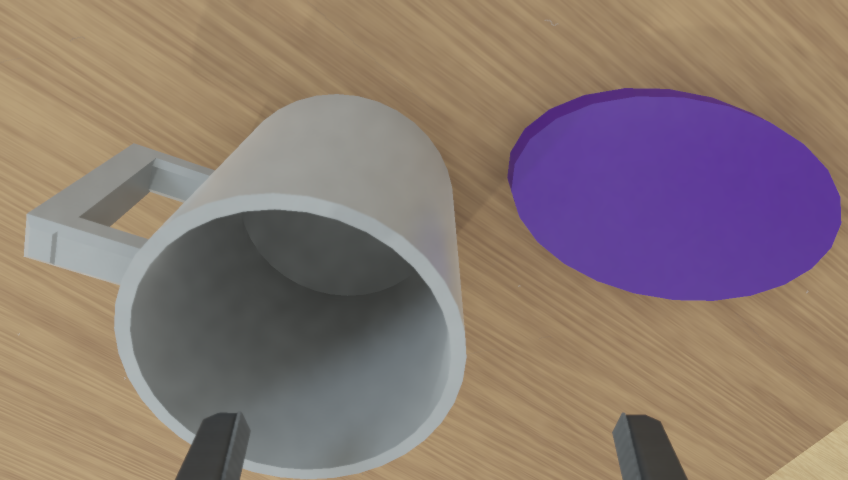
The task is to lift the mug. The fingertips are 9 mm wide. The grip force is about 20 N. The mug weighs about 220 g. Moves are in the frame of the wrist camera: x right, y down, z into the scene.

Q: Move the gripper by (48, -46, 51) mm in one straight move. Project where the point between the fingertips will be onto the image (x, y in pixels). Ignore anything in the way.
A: (588, 214)

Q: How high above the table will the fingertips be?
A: 37 mm

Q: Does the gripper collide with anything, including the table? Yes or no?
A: Yes

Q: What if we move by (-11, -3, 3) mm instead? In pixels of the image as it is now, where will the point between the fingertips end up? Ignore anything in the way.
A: (381, 402)

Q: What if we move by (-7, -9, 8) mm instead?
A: (400, 371)
